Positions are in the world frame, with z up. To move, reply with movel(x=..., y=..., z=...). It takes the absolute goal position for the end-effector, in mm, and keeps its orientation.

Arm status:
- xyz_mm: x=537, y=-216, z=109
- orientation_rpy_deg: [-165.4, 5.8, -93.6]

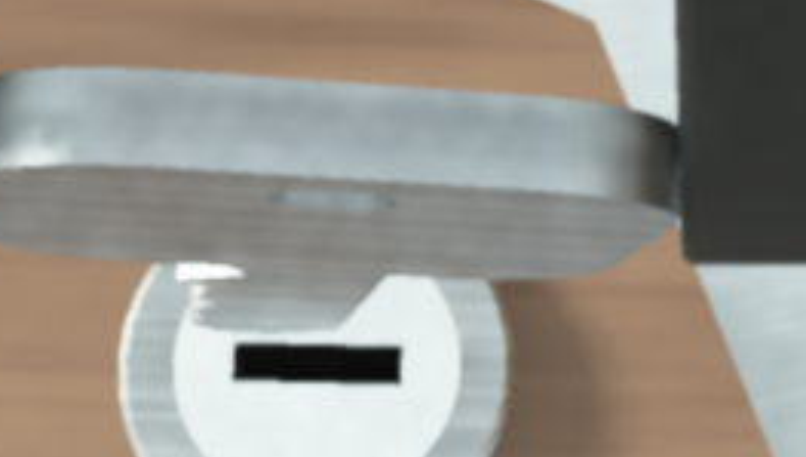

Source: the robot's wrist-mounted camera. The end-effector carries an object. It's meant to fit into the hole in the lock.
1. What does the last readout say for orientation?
[-165.4, 5.8, -93.6]

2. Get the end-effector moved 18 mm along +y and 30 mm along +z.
movel(x=537, y=-198, z=139)
